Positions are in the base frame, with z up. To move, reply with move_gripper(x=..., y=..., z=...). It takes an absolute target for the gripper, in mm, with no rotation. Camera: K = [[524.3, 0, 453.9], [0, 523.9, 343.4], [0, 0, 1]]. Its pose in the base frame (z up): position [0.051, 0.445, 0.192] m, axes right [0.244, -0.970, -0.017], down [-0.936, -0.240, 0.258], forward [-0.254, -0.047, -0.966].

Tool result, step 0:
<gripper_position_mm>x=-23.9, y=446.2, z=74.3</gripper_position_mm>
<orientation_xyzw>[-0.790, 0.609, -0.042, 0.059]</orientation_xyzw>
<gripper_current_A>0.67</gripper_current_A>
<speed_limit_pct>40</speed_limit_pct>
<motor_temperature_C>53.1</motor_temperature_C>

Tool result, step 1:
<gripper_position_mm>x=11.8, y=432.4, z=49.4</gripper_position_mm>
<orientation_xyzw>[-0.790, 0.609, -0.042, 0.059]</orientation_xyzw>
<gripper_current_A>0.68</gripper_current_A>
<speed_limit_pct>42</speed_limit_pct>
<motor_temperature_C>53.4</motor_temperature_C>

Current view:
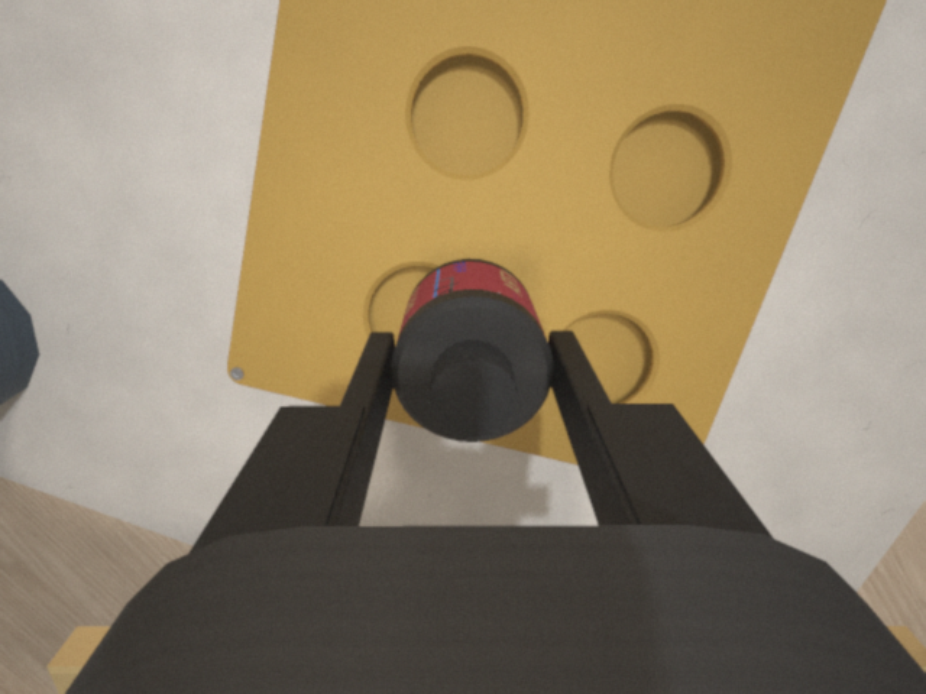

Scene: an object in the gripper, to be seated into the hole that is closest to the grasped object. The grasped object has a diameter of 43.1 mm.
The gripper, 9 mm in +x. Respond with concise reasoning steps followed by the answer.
Now at x=11.8, y=432.4, z=49.4
Move by x=9.0, y=0.0, z=0.0
x: 11.8 + 9.0 = 20.8
y: 432.4 + 0.0 = 432.4
z: 49.4 + 0.0 = 49.4
Answer: move_gripper(x=20.8, y=432.4, z=49.4)
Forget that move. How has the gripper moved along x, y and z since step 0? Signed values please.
x=35.7, y=-13.8, z=-24.9
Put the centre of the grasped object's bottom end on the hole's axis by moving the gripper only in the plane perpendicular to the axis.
move_gripper(x=-2.6, y=450.7, z=49.4)
